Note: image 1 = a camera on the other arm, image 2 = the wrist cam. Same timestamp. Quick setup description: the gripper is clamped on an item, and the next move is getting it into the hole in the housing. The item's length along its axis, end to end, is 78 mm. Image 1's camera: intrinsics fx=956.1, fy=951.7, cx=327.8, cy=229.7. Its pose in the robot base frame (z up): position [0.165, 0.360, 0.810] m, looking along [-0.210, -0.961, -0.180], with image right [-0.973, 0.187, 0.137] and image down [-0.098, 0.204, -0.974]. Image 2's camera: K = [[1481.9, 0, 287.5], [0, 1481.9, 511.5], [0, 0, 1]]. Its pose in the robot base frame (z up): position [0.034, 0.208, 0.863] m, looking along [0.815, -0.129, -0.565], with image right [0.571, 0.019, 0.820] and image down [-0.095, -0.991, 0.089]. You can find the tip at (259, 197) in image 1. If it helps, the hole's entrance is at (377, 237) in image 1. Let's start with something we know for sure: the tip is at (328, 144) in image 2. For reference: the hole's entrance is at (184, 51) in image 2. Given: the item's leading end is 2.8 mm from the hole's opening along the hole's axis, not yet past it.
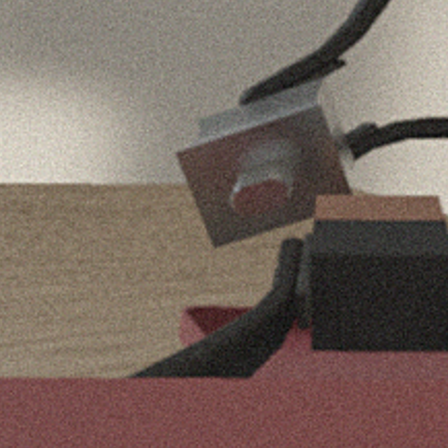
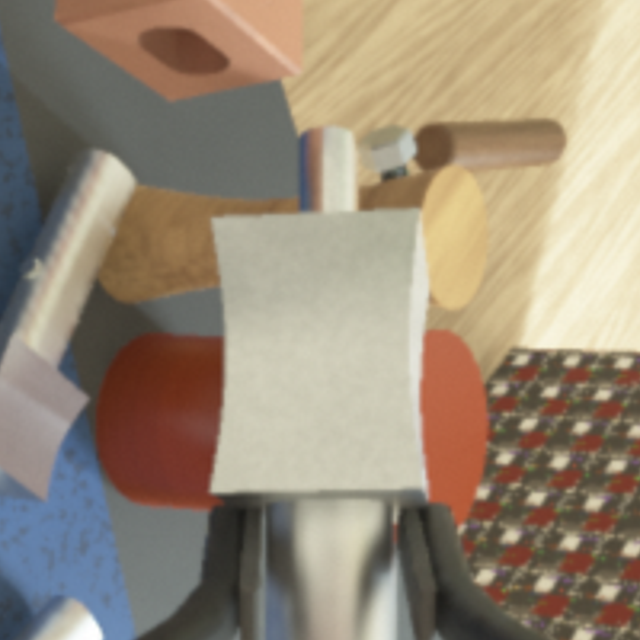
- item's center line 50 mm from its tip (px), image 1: (283, 121)
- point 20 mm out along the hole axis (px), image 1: (374, 195)
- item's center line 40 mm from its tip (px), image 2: (331, 595)
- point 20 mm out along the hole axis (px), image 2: (182, 295)
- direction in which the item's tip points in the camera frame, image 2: [0.00, -0.99, 0.12]
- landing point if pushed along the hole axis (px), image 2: (328, 114)
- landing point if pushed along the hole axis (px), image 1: (258, 203)
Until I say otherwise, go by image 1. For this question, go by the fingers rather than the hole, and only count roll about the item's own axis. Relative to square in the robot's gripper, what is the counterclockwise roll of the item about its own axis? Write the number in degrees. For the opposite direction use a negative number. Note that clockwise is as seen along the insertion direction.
7.2
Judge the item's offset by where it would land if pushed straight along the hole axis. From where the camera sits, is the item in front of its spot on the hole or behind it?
in front
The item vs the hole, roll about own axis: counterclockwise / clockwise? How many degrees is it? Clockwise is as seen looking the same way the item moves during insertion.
clockwise, 18.7°
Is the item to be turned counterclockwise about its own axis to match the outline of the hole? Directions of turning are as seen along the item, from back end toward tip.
yes
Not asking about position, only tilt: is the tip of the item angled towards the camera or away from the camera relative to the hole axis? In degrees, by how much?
0.0°
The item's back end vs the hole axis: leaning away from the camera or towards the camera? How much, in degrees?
0.0°
